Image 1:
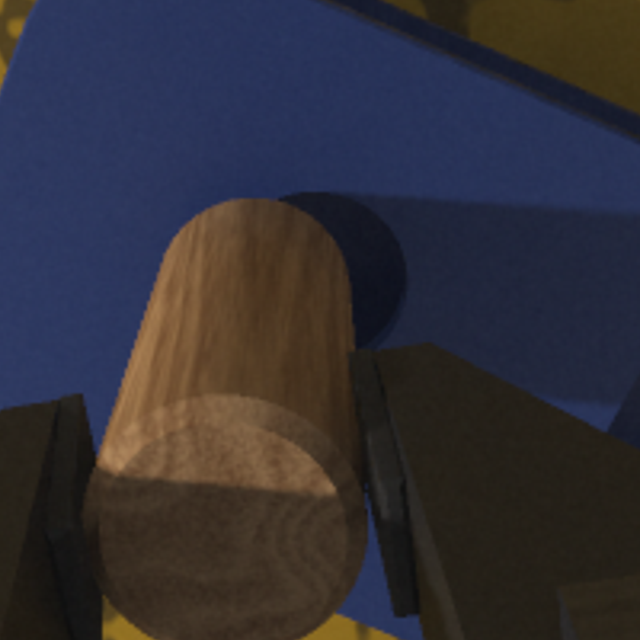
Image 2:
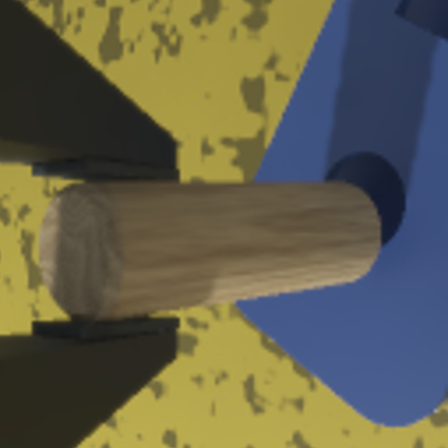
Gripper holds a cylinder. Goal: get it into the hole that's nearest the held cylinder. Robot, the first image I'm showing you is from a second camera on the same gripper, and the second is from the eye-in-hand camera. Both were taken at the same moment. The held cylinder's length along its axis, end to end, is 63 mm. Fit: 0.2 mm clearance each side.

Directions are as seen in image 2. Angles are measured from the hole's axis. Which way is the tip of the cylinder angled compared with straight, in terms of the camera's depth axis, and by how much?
Toward the camera, 2°
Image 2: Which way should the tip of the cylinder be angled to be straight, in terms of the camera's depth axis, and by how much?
Away from the camera, 2°
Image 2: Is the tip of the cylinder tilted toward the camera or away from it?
toward
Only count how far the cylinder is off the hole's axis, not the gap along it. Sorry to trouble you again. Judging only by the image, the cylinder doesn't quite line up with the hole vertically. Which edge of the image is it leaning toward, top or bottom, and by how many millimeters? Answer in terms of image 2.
Bottom, 5.8 mm
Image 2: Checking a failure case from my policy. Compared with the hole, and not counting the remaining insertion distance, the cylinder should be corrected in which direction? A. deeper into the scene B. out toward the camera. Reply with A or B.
B
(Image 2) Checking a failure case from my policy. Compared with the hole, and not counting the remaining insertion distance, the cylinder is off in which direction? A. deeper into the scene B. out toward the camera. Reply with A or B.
A
